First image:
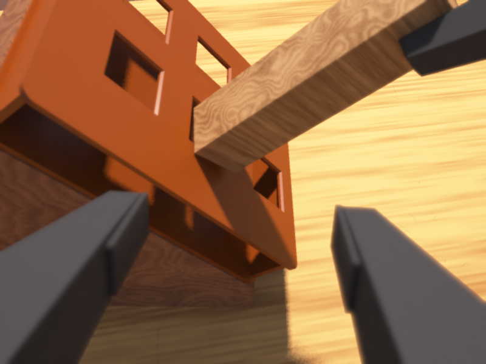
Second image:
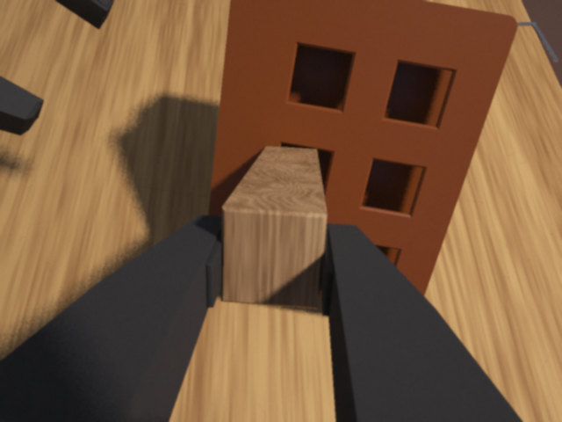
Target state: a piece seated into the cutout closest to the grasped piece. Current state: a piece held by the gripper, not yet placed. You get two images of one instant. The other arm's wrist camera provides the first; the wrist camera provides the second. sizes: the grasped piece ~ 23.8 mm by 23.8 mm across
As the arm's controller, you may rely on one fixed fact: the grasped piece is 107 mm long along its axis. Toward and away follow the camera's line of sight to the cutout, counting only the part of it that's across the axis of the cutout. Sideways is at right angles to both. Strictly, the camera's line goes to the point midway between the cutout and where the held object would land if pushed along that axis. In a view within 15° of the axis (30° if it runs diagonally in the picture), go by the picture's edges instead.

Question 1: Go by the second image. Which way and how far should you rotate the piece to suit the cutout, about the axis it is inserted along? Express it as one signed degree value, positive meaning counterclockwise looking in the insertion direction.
-7°

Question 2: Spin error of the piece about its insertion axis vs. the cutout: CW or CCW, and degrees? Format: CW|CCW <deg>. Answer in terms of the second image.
CCW 7

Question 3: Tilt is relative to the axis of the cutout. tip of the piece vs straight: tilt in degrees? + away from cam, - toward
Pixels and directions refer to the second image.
+6°

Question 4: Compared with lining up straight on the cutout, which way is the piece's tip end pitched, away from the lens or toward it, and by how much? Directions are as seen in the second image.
Away from the lens, 6°

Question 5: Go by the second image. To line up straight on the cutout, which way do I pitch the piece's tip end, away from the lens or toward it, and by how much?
Toward the lens, 6°

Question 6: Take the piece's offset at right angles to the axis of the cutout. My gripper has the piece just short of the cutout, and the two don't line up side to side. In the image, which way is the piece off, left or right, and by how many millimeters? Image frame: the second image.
Left, 6 mm
